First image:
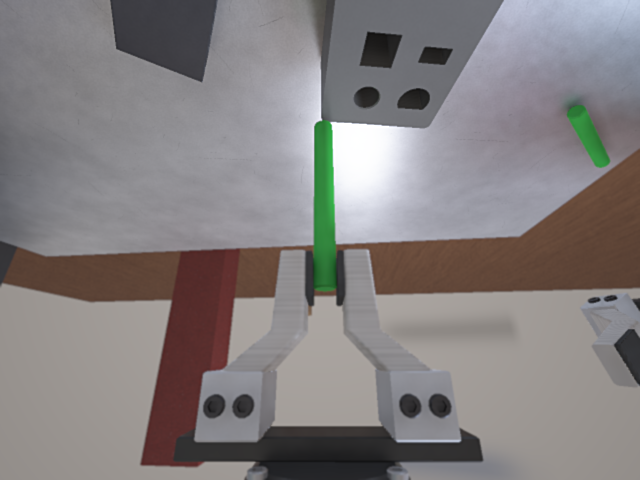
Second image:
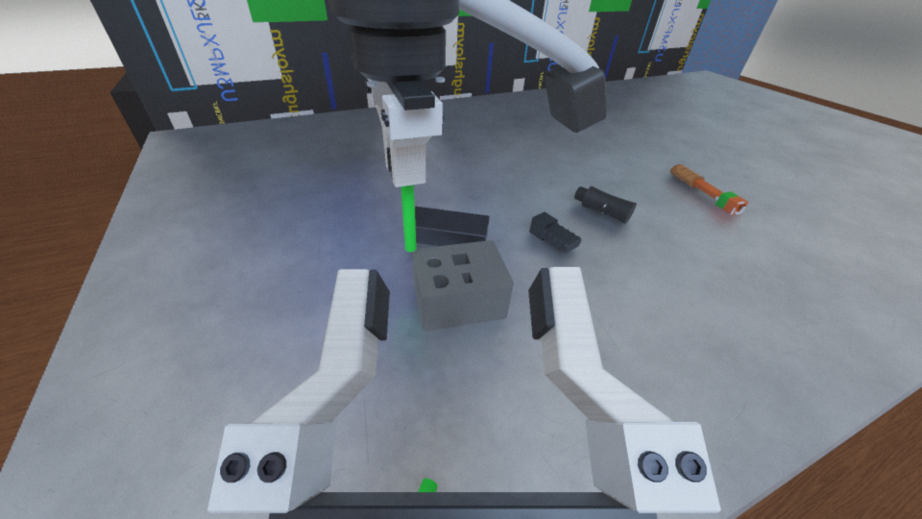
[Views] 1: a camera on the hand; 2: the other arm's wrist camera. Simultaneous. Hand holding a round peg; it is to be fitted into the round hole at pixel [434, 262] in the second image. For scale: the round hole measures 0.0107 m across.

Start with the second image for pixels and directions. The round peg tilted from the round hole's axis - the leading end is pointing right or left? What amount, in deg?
0°
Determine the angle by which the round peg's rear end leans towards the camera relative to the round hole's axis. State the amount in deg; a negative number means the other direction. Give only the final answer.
0
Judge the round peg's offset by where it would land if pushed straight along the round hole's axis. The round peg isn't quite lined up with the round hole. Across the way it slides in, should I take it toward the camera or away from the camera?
toward
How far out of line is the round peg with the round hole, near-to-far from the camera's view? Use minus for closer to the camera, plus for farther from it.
+14.4 mm
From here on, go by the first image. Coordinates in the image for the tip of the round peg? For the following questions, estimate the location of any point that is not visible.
[323, 125]
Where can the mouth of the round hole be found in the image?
[366, 98]
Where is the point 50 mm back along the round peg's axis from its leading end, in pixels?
[324, 223]
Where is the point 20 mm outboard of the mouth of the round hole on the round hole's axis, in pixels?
[369, 135]
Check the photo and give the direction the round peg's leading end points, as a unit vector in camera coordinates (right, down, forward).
[0.00, -0.92, 0.38]
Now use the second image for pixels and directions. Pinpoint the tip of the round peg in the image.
[410, 249]
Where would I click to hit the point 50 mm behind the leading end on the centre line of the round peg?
[407, 192]
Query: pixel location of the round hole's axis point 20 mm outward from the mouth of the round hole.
[434, 241]
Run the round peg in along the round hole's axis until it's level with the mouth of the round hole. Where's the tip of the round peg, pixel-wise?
[410, 250]
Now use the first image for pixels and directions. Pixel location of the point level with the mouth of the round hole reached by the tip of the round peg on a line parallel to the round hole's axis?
[323, 123]
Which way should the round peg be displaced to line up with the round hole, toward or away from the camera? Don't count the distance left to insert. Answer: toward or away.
toward
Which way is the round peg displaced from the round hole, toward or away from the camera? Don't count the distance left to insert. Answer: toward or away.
away
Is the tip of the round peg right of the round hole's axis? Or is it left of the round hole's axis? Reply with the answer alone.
left
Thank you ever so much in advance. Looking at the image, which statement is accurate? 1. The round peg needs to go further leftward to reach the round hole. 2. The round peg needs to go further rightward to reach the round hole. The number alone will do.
2
